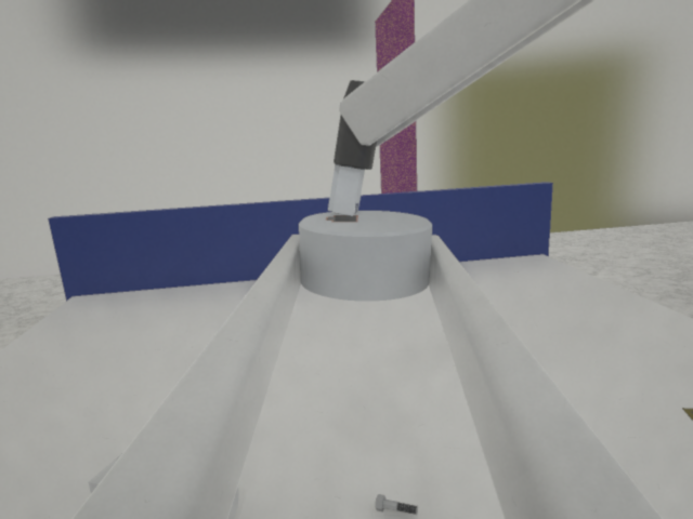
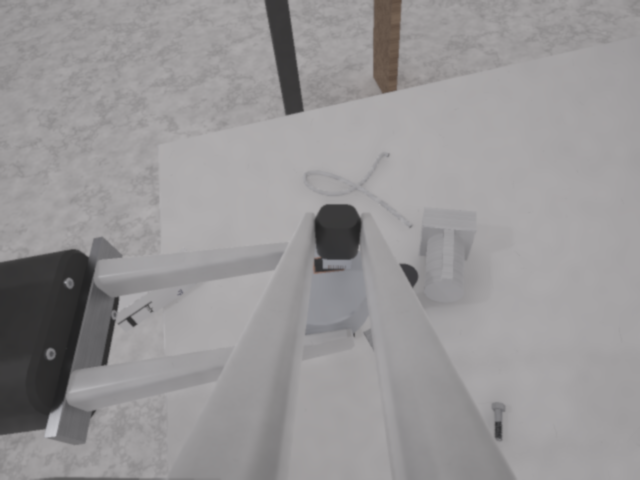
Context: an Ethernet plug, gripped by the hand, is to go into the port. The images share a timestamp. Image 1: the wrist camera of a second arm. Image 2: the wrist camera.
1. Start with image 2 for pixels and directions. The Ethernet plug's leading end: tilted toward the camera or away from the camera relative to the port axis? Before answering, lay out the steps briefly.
If it were straight, the Ethernet plug would be seen about 32° from end-on
It's seen about 23° from end-on
Its back end leans 32 - 23 = 9° toward the camera, so its leading end points away from the camera
Answer: away
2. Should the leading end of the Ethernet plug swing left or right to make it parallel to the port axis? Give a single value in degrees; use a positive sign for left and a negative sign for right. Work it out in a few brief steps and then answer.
Leading end at (337, 261)
30 mm back along its center line: (337, 229)
If it were straight, that would be at (332, 218)
The difference has a component of 4.1 px right
At about 2.75 px/mm, that's 4.1 / 2.75 = 1.5 mm
Its back end leans asin(1.5 / 30) = 3° that way, so its leading end points left
Answer: -3
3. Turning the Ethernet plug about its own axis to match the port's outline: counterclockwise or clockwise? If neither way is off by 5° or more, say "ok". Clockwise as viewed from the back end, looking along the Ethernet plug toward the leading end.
counterclockwise
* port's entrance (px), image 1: (345, 218)
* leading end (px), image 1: (345, 213)
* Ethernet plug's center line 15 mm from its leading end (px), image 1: (352, 167)
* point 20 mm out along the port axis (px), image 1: (345, 154)
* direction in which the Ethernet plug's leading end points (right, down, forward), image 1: [-0.16, 0.96, 0.23]
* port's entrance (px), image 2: (328, 264)
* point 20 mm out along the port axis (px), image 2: (324, 237)
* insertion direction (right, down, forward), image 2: [0.09, 0.54, 0.84]
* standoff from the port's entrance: 1.1 mm
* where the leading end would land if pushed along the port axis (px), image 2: (337, 262)
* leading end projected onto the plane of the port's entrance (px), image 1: (345, 216)
